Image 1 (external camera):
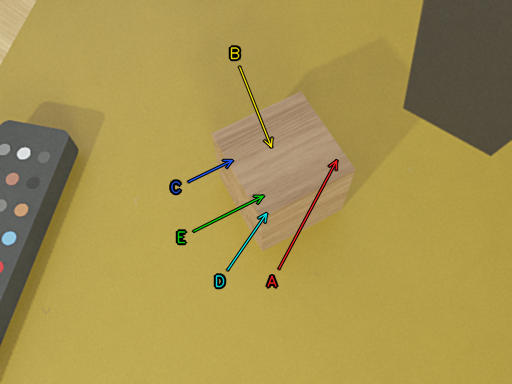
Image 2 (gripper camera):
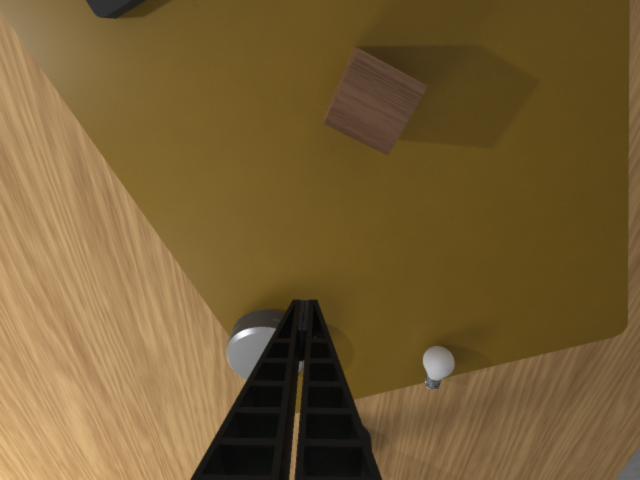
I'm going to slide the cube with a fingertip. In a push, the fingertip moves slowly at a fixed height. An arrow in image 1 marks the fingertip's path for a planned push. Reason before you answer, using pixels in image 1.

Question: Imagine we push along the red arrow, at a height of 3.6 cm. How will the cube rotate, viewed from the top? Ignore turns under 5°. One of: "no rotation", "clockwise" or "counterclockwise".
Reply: Center of mass: (280, 174)
Path: (279, 268) to (336, 160)
Looking along the push, its line passes 2.3 cm right of the center of mass.
Pushing on the right turns it counterclockwise.
Answer: counterclockwise
